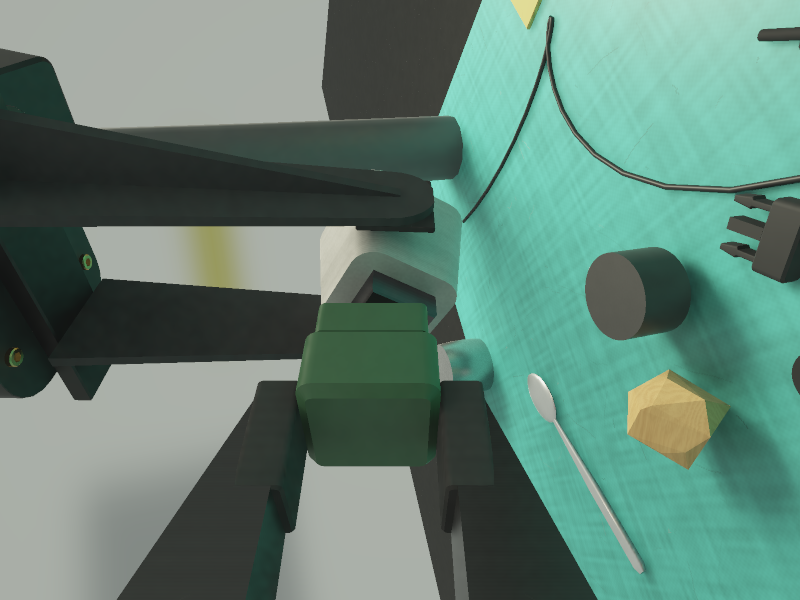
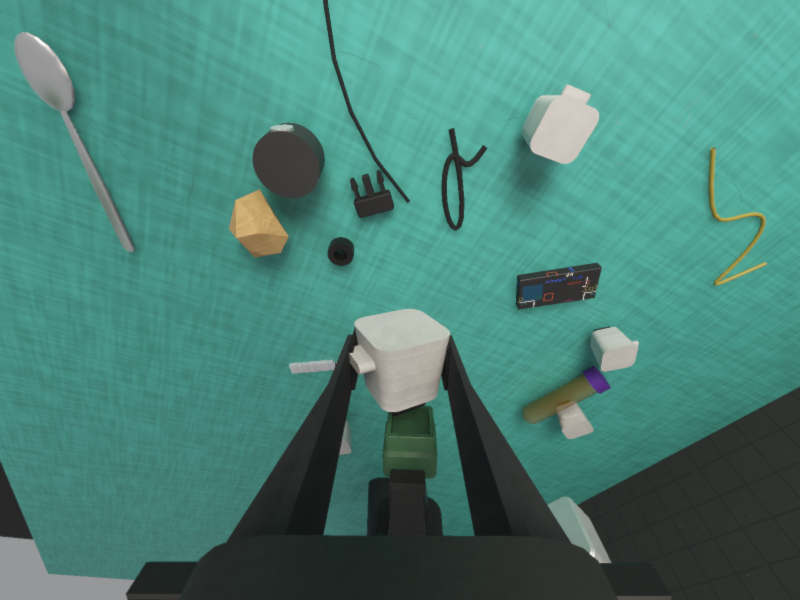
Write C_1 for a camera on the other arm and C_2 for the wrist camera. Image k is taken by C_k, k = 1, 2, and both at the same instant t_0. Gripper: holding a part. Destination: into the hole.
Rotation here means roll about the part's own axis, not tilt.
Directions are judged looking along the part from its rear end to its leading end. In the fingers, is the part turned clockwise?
No
